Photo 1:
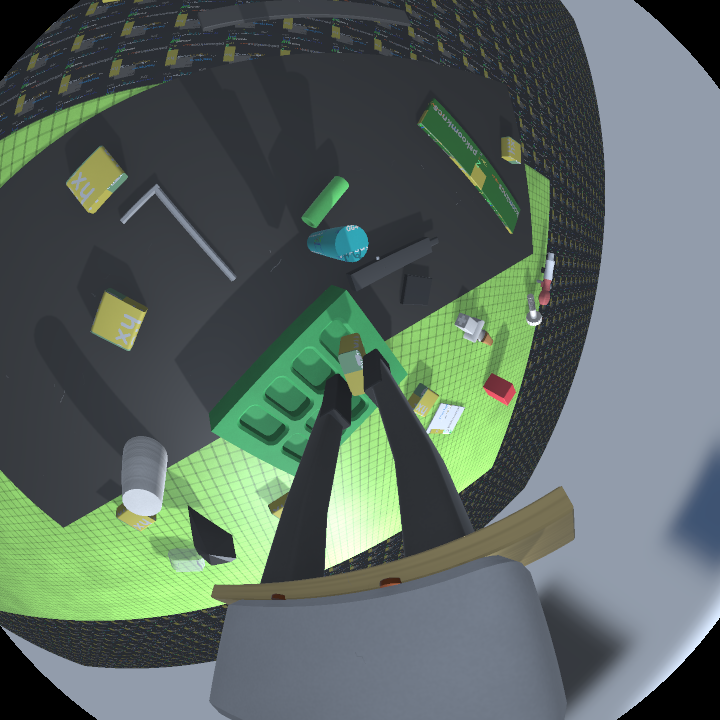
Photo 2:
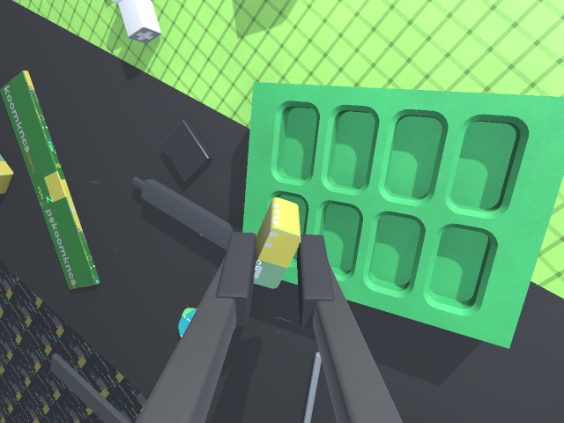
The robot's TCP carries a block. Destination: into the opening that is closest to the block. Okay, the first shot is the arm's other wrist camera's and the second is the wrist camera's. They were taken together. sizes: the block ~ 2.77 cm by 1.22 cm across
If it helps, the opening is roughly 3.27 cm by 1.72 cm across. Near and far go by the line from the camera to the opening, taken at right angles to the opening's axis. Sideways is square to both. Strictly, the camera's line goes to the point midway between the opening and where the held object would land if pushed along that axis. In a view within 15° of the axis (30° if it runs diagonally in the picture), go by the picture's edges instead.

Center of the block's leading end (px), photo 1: (355, 354)
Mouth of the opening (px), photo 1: (343, 343)
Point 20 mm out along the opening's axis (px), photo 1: (359, 355)
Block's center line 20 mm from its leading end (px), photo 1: (355, 370)
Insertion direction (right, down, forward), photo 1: [-0.51, -0.36, 0.78]
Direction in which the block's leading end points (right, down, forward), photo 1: [0.00, -0.44, 0.90]
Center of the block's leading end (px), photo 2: (275, 225)
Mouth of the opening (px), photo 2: (285, 229)
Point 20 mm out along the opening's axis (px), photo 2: (265, 240)
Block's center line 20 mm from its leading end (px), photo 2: (274, 253)
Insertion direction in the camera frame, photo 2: [0.42, -0.19, 0.89]
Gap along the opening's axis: 1.12 cm
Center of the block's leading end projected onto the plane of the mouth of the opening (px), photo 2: (285, 220)
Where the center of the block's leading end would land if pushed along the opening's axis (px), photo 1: (347, 348)

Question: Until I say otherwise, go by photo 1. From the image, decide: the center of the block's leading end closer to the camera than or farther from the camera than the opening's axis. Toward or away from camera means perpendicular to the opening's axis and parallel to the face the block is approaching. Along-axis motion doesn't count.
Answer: Farther

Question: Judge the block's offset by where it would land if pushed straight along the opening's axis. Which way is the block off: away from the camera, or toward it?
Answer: away

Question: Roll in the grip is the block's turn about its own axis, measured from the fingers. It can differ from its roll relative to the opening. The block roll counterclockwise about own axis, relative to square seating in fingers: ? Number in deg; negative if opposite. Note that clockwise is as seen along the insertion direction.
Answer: -19

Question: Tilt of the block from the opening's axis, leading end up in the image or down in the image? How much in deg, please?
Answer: Up, 21°

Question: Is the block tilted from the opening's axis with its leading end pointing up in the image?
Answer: Yes

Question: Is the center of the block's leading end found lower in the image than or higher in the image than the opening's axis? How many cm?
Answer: Lower, 0.08 cm

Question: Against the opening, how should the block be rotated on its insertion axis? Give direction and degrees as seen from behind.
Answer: Anticlockwise 19°

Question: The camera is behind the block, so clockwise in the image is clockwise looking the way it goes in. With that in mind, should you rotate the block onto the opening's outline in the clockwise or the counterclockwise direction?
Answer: Rotate it in the counterclockwise direction.

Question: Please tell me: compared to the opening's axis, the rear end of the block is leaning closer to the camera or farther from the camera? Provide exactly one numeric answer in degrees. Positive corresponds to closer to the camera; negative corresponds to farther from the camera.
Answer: 23

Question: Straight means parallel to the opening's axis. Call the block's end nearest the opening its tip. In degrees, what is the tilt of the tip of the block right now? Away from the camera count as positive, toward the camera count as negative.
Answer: +23°

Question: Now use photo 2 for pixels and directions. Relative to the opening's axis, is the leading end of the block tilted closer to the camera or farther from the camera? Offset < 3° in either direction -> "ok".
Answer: Farther

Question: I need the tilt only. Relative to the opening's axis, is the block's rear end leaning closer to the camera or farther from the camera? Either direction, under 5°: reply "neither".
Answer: Closer
